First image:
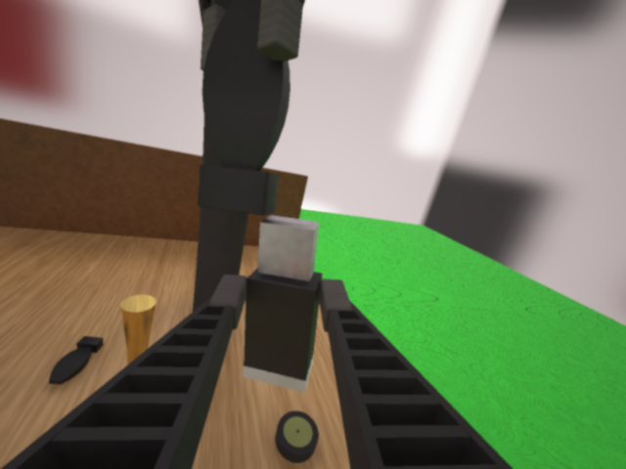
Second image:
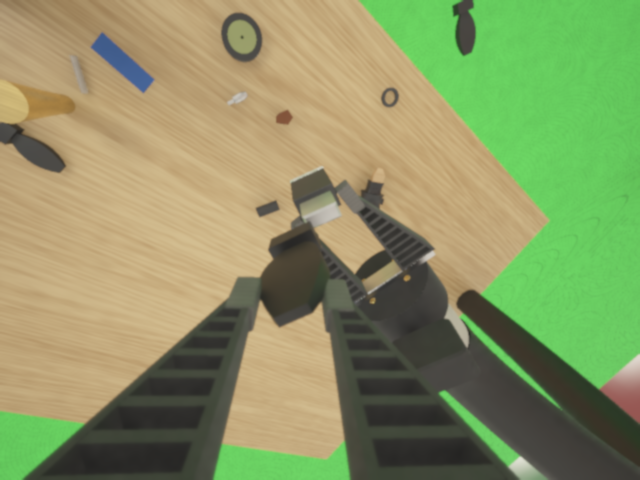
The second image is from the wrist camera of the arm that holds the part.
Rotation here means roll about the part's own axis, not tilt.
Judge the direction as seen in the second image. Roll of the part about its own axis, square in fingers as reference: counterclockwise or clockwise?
counterclockwise
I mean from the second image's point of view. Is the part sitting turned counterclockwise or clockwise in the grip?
counterclockwise
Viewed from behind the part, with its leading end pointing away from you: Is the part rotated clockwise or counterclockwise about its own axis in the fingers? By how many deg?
counterclockwise, 29°
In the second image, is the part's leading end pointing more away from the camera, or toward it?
away
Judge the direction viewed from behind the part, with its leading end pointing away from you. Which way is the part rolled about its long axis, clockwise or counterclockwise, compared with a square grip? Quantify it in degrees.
counterclockwise, 29°
